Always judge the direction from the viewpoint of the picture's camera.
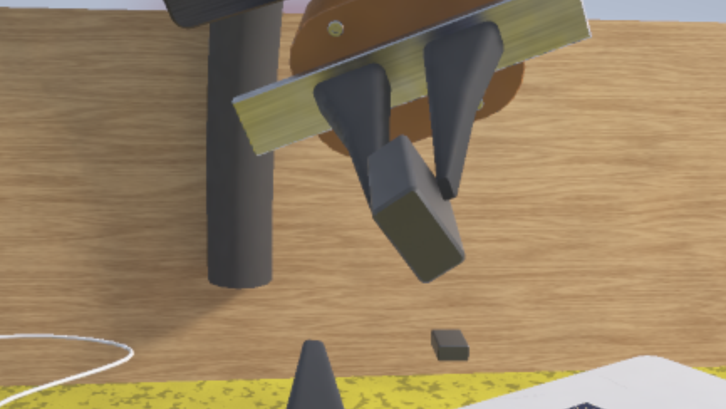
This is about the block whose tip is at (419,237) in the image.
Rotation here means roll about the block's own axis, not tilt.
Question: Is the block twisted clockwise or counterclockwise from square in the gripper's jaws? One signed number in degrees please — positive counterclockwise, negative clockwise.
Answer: 14
